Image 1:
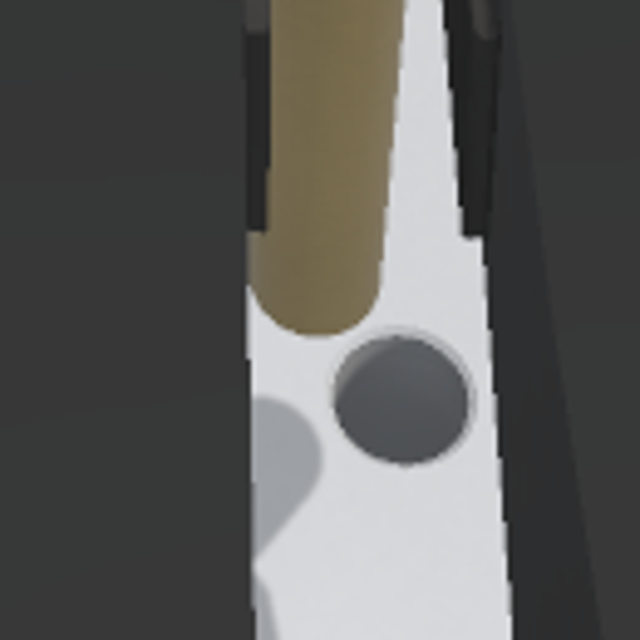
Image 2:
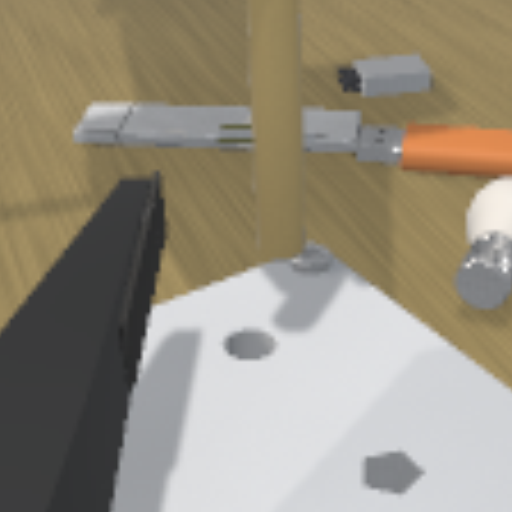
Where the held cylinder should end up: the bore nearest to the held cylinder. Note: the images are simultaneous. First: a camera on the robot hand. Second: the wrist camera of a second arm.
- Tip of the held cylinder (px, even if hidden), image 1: (314, 279)
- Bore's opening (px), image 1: (400, 396)
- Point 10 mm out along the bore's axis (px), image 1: (408, 319)
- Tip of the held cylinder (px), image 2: (281, 248)
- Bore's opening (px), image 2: (250, 342)
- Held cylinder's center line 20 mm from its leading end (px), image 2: (277, 120)
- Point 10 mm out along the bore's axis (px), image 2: (248, 286)
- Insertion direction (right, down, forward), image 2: [0.06, 0.89, 0.44]
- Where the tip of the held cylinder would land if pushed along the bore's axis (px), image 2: (283, 335)
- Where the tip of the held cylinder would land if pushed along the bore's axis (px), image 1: (307, 398)

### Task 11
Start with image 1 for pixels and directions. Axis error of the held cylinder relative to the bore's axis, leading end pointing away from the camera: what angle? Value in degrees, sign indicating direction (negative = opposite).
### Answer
0.0

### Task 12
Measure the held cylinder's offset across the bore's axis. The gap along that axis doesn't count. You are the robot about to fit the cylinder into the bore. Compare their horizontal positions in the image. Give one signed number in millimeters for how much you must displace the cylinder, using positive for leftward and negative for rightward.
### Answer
-5 mm

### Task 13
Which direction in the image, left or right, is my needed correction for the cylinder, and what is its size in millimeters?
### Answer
Right, 5 mm

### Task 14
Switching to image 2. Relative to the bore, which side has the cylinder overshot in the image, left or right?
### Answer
Right

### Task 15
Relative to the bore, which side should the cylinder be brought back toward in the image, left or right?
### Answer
Left
